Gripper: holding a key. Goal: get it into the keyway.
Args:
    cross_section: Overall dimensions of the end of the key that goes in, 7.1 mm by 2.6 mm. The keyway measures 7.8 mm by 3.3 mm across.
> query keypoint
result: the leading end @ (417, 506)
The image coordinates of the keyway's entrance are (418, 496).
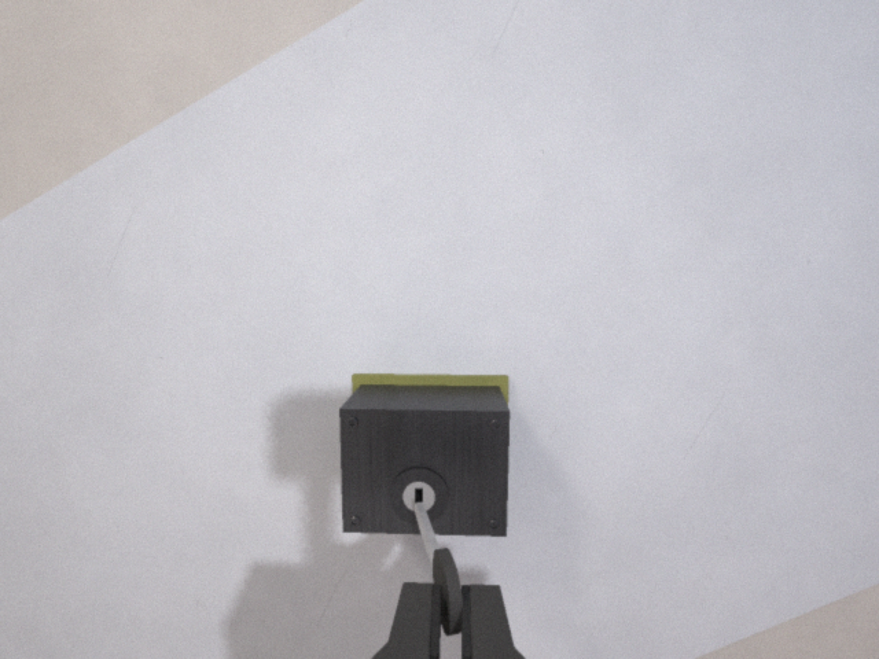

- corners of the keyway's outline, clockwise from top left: (414, 487), (422, 488), (422, 505), (415, 505)
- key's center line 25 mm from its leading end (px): (432, 547)
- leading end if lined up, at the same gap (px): (417, 505)
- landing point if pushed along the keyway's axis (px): (419, 498)
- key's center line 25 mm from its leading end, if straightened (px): (411, 547)
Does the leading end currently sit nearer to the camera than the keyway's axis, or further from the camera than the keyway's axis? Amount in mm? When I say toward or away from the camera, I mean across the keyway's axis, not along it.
0.6 mm further
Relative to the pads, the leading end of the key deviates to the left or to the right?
left
